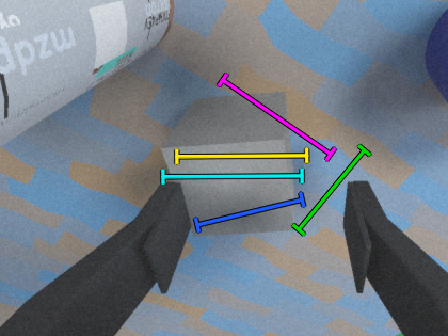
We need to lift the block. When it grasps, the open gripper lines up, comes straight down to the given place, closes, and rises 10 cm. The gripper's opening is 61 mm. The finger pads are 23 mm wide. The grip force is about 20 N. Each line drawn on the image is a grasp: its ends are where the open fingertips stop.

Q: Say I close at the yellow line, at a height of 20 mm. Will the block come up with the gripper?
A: Yes
